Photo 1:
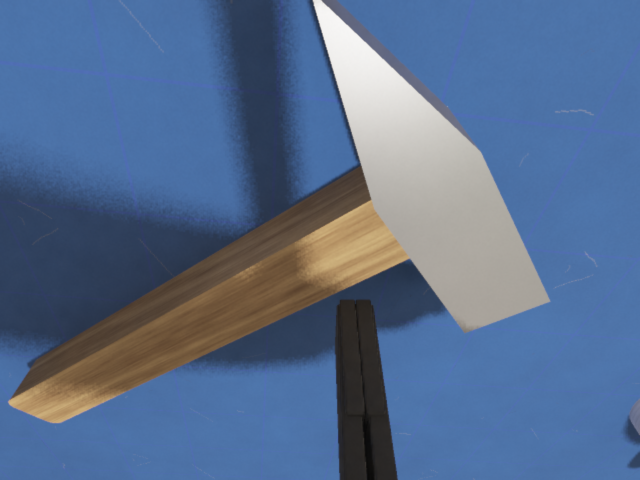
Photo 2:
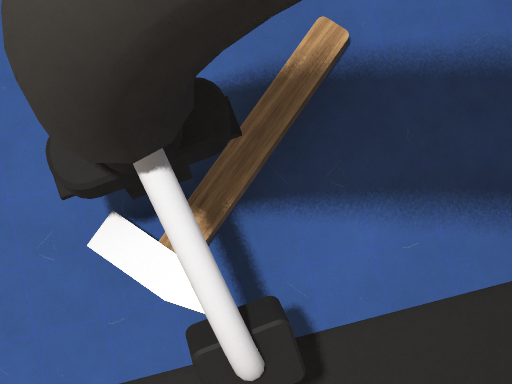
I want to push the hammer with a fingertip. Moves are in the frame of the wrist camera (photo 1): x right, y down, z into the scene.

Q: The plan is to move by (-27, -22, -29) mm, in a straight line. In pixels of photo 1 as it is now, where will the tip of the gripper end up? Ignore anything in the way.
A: (256, 260)

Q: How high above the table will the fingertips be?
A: 28 mm

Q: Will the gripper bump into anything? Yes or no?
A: No
